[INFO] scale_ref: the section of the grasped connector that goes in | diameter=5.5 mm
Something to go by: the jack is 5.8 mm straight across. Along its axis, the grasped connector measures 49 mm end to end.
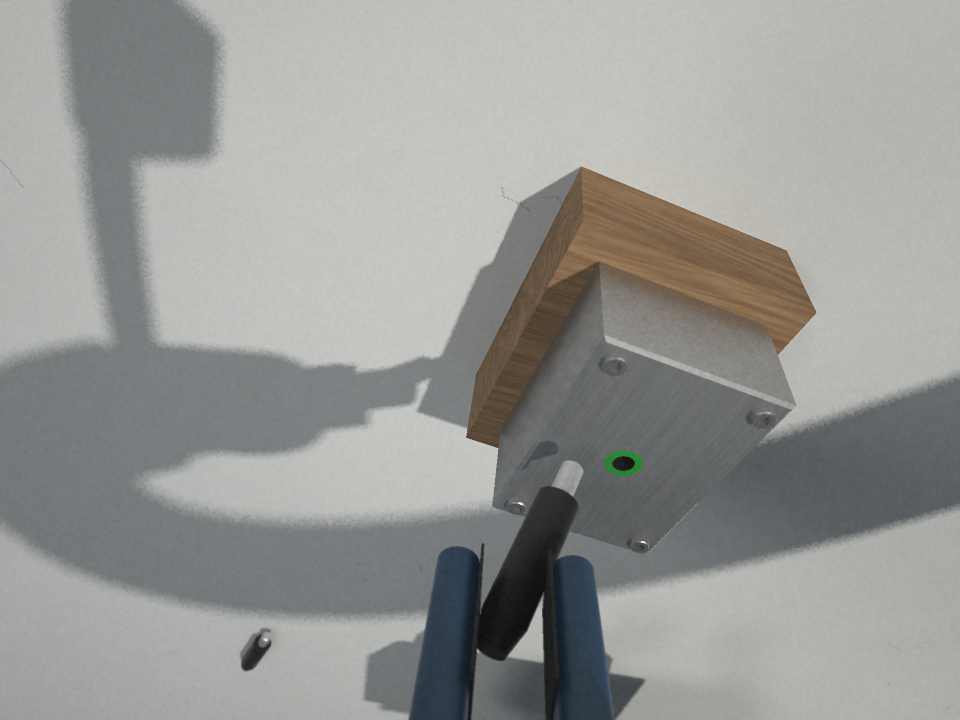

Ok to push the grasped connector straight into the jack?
Not yet. Swing the grasped connector's back end 20° to the right, pivoting on its tip. Move the grasped connector 12.3 mm to the right and 9.8 mm further from the camera. Then push it straight in.
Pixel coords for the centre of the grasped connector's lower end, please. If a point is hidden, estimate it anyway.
[573, 465]
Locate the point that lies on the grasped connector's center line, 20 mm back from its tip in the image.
[543, 532]
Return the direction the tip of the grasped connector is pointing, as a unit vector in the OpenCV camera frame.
[0.43, -0.64, 0.64]
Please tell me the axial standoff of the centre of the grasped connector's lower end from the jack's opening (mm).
8.9
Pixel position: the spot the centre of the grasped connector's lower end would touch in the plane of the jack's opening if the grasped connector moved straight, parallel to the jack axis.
[573, 438]
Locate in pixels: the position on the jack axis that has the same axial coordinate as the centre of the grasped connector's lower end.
[625, 490]
